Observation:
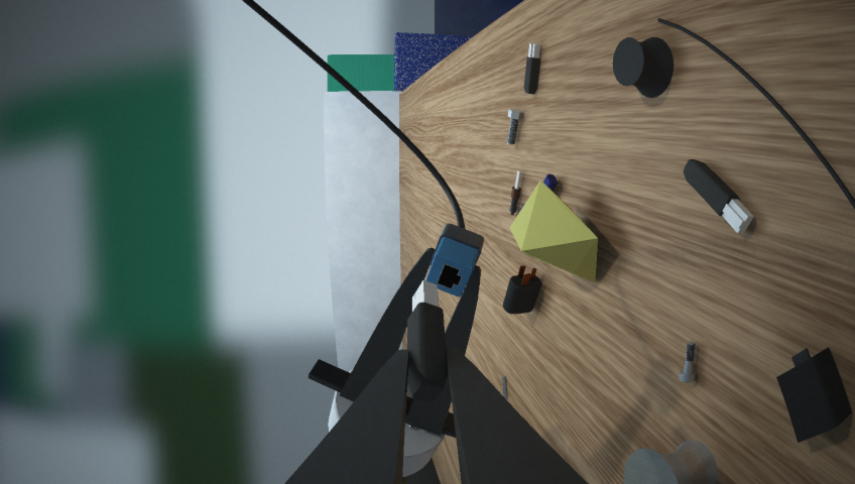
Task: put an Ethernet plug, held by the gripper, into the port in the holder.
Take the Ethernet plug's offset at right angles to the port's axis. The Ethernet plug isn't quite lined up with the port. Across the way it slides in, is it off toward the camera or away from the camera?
away

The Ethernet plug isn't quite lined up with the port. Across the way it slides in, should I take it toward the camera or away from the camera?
toward

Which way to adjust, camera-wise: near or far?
Near.

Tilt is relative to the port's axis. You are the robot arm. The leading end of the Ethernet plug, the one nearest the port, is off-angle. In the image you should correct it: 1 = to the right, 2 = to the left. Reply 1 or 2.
1

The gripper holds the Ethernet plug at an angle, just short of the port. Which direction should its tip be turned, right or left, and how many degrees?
Right, 16 degrees

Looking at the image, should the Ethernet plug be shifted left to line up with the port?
No

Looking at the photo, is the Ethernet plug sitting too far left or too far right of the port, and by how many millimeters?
Too far left, 7.6 mm

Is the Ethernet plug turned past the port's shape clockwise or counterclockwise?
clockwise

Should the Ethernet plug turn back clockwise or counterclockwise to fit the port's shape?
counterclockwise

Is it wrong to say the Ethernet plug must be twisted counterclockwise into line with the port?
No
